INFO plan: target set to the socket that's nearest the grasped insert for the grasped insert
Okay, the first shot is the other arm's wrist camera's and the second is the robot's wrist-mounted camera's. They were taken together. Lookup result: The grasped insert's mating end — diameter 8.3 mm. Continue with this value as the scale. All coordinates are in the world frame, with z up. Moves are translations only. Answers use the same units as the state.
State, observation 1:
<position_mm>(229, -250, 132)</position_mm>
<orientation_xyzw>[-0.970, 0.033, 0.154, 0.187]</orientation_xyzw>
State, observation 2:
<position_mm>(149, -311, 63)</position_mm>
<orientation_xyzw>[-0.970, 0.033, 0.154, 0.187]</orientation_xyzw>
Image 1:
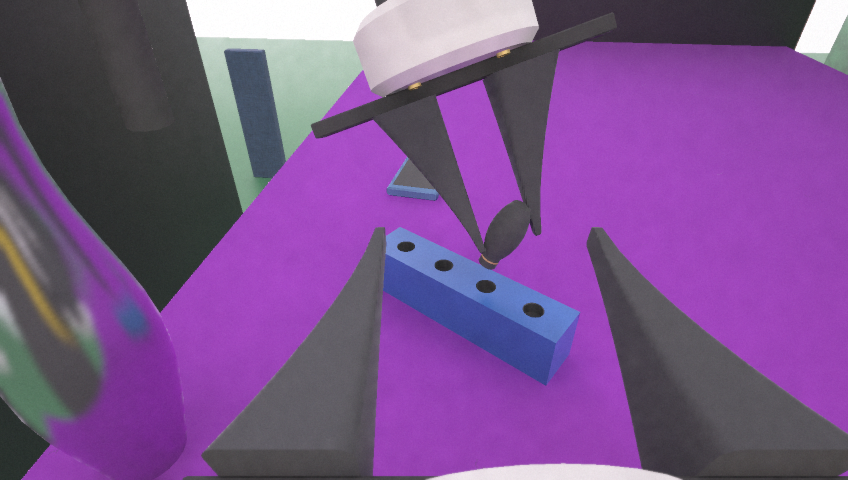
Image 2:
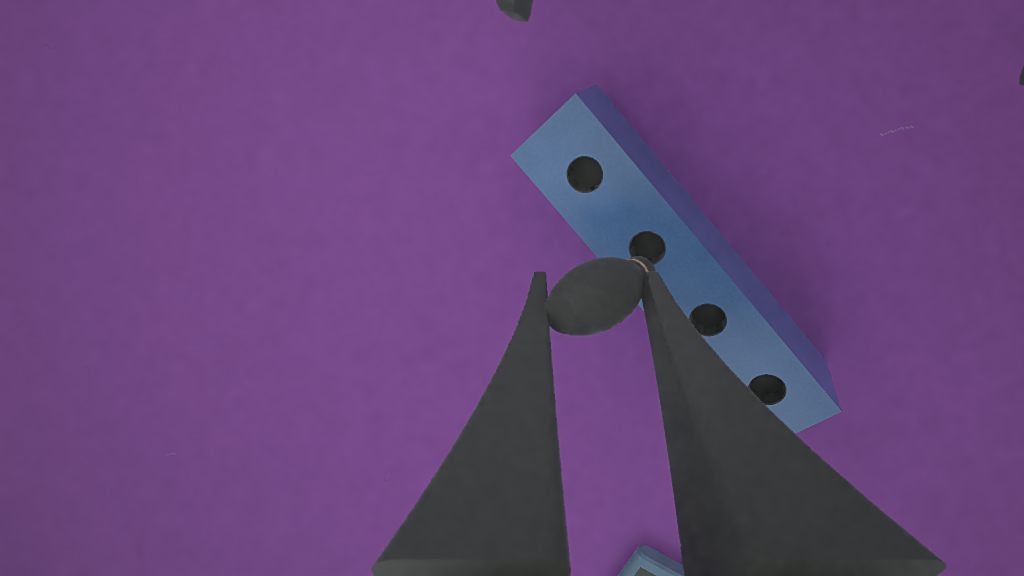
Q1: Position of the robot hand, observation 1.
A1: (229, -250, 132)
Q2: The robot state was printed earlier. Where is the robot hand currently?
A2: (149, -311, 63)
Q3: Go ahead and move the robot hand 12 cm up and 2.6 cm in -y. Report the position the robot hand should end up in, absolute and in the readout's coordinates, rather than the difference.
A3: (149, -337, 183)
